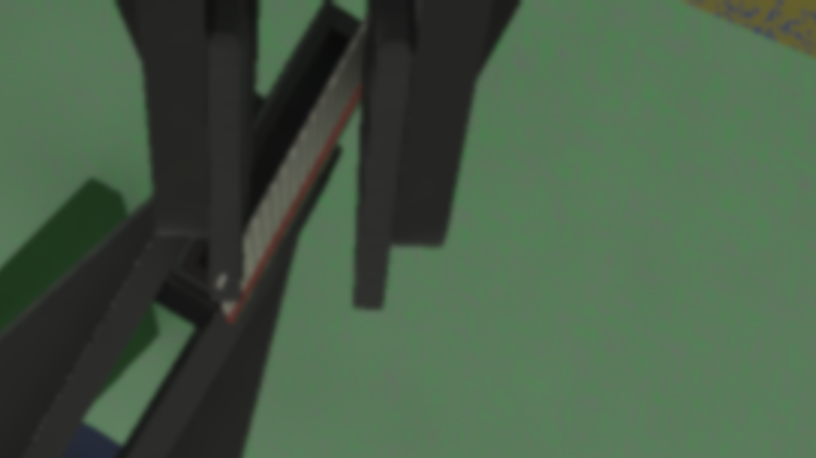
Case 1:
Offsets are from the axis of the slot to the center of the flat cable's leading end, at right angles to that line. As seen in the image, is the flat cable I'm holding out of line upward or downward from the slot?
downward
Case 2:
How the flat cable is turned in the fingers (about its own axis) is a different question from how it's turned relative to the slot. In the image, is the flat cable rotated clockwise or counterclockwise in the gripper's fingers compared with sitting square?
clockwise
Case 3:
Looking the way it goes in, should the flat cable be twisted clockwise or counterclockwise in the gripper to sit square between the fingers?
It should be twisted counterclockwise in the gripper.
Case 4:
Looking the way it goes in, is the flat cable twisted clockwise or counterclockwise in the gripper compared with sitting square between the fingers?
It's twisted clockwise in the gripper.
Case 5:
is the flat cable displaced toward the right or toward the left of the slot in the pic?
toward the right
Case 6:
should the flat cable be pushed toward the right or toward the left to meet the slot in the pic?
toward the left
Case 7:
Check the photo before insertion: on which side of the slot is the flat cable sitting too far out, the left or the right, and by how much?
The right, 1.3 mm
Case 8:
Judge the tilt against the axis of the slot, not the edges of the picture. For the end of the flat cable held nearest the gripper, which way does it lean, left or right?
left
